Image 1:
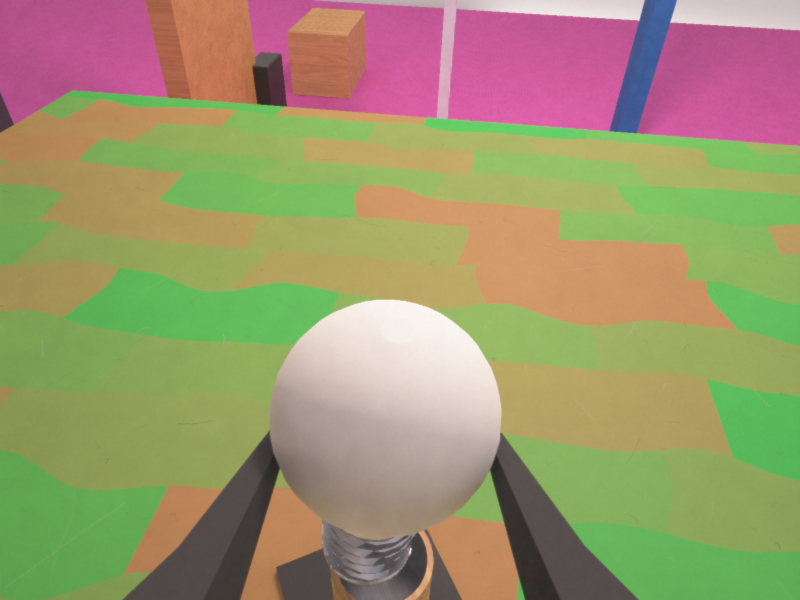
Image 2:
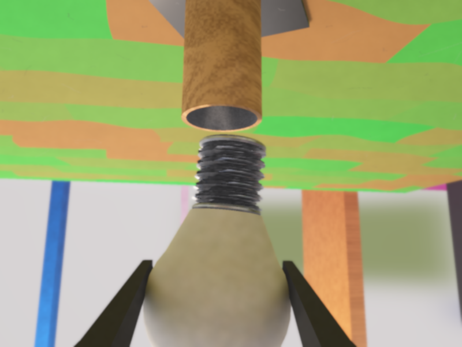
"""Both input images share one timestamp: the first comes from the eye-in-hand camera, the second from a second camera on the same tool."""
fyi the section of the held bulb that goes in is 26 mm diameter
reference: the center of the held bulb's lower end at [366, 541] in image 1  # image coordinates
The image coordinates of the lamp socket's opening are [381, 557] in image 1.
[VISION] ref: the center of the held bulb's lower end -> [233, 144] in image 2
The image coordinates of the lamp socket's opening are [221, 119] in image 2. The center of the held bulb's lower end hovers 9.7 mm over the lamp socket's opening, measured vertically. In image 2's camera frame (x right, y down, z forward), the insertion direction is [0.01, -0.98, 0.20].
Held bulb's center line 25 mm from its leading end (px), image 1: [374, 492]
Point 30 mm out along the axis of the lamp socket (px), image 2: [220, 198]
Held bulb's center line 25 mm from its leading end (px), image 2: [226, 210]
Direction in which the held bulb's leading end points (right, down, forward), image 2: [0.10, -0.98, 0.20]
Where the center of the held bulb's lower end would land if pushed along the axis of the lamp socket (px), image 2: [233, 119]
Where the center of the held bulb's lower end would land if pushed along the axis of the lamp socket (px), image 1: [367, 557]

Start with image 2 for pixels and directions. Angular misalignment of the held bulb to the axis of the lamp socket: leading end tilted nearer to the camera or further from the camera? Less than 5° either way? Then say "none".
none

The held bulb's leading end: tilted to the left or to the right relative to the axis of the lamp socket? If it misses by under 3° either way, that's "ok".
Right

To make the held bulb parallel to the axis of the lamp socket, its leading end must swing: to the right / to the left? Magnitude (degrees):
5° left

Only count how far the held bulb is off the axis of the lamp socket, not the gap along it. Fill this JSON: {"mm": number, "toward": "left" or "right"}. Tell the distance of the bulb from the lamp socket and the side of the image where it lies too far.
{"mm": 4.3, "toward": "right"}

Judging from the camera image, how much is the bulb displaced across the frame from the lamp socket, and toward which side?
4.3 mm toward the right

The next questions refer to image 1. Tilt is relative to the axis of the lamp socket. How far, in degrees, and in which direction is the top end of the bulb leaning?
5° to the right
